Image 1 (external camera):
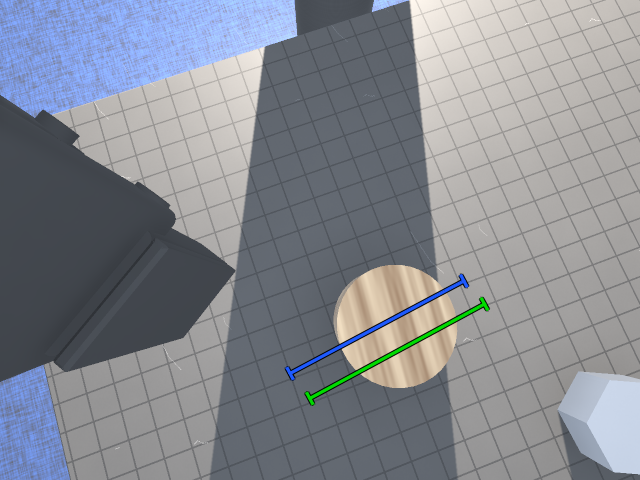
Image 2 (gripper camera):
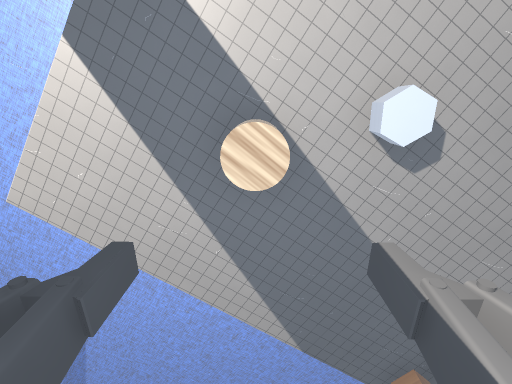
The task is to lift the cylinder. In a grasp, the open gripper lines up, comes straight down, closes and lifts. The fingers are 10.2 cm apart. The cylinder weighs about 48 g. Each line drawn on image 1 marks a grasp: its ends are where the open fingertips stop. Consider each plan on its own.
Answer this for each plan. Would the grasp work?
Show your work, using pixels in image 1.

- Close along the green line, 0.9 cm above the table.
Open fingertips: [309, 398] and [484, 304]
Way in: clear.
The fingers overlap it by 2.7 cm from their tips.
Width at the pads: 5.0 cm
Once gripped, the pads press on it about 20° from head-on.
Weight: about 48 g
Center of mass: [389, 322], 1.6 cm horizontally from the middle of where it's gripped
The pads can hold that.
Answer: Yes.

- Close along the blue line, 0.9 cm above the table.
Open fingertips: [290, 373] and [463, 280]
Way in: clear.
The fingers overlap it by 2.7 cm from their tips.
Width at the pads: 5.3 cm
Once gripped, the pads press on it head-on.
Weight: about 48 g
Center of mass: [389, 322], 0.1 cm horizontally from the middle of where it's gripped
The pads can hold that.
Answer: Yes.
